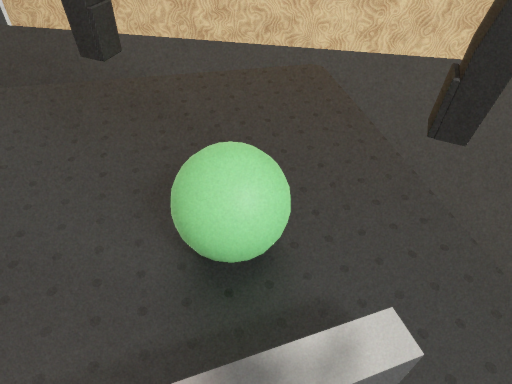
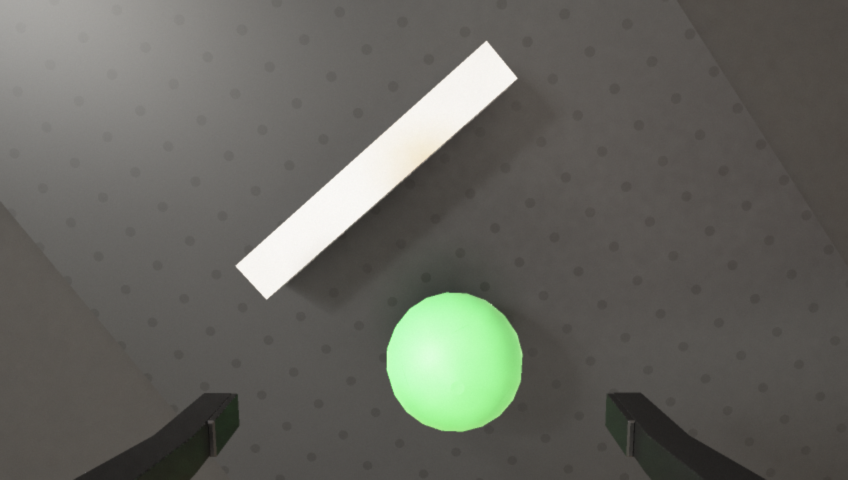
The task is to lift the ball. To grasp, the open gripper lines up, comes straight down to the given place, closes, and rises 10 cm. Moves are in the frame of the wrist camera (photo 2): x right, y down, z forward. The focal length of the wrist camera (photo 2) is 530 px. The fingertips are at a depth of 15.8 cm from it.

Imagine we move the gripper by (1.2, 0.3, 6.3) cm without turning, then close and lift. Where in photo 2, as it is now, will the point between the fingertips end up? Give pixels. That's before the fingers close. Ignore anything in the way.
(450, 368)

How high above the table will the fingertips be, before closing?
3.4 cm

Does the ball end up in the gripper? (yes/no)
yes

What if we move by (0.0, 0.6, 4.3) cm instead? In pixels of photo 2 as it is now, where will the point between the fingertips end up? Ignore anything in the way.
(422, 390)

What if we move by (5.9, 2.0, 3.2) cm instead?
(587, 435)
